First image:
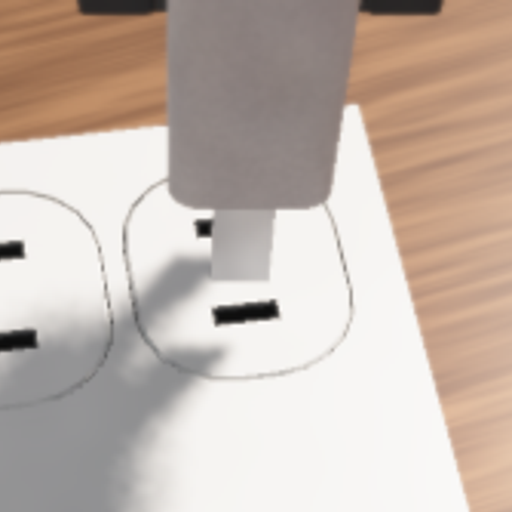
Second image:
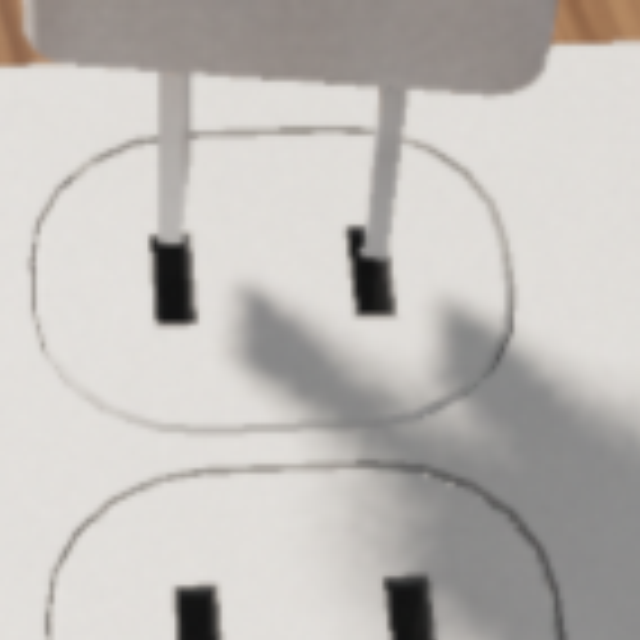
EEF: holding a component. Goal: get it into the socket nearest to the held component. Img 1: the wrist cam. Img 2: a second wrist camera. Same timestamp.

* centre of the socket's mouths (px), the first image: (236, 268)
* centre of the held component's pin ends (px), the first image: (238, 233)
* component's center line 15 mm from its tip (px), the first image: (245, 124)
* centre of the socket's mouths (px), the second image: (272, 275)
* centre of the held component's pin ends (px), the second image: (275, 215)
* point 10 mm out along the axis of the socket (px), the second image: (279, 158)
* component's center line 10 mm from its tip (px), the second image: (284, 90)
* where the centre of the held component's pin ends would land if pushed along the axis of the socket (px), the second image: (271, 275)
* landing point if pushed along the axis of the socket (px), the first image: (236, 268)
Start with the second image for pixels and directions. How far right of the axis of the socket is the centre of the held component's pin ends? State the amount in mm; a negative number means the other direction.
0.0
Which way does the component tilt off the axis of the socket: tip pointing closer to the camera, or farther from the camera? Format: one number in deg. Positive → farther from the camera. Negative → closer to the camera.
0
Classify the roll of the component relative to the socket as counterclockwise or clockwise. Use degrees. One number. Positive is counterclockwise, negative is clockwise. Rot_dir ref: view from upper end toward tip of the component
-8
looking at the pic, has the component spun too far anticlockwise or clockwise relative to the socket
clockwise
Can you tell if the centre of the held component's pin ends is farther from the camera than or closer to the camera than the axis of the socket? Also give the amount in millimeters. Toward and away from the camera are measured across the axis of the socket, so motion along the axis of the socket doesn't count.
0.0 mm
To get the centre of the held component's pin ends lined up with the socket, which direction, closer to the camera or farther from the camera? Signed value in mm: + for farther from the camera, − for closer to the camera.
0.0
